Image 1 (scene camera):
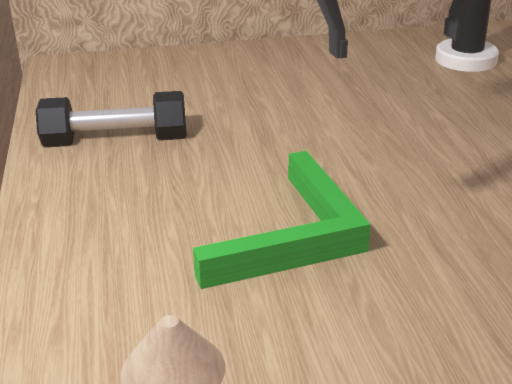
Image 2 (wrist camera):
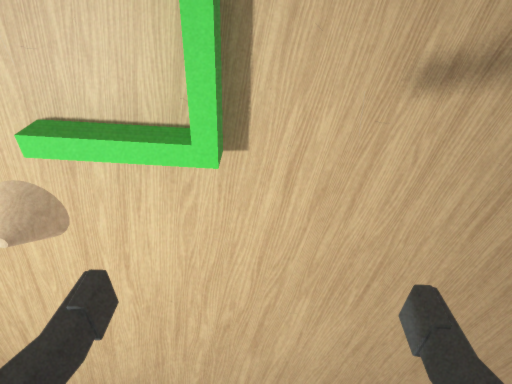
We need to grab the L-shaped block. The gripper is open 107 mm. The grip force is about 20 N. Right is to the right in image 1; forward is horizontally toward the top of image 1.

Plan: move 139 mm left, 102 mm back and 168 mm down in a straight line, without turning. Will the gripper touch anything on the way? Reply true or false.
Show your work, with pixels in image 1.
Path of the gripper's tip: [396, 45] to [241, 269]
Height above the table: 185 mm to 17 mm
After 220 mm, a finger hits the L-shaped block at [312, 230].
Answer: true
